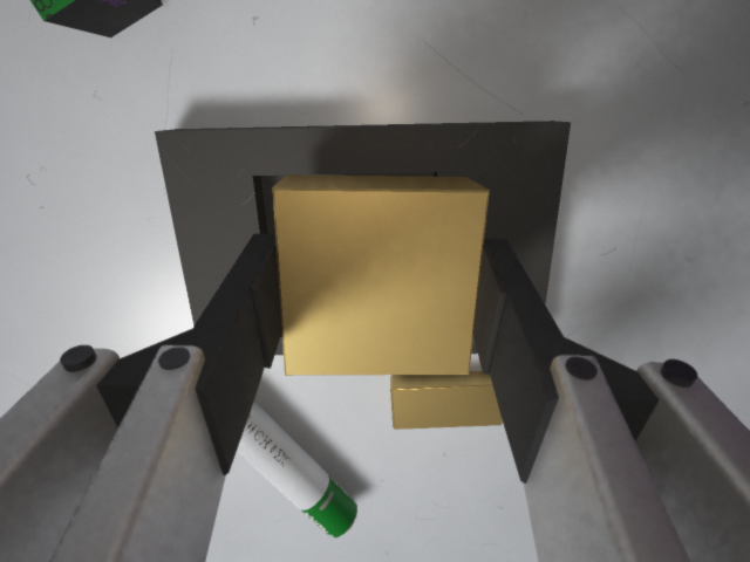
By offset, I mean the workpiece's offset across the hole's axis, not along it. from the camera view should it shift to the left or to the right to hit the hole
to the left
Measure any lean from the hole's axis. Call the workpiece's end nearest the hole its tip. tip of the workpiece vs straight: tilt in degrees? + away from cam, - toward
+2°
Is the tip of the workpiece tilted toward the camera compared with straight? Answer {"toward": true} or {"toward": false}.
{"toward": false}
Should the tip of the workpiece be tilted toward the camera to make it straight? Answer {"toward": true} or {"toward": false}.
{"toward": true}
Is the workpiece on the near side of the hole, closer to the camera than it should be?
Yes
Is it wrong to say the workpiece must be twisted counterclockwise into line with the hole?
No
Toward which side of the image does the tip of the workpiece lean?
Left
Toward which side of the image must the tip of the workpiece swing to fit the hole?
Right
